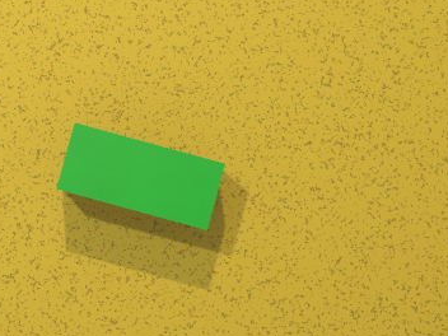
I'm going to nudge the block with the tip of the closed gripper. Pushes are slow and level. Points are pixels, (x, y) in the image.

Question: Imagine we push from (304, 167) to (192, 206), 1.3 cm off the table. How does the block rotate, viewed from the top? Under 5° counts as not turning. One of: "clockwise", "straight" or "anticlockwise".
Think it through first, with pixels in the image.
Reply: In the image, it goes mostly left.
The center of mass is at (140, 176).
The push's line passes below the center of mass.
Pushing left, below the center of mass, turns it clockwise.
Answer: clockwise
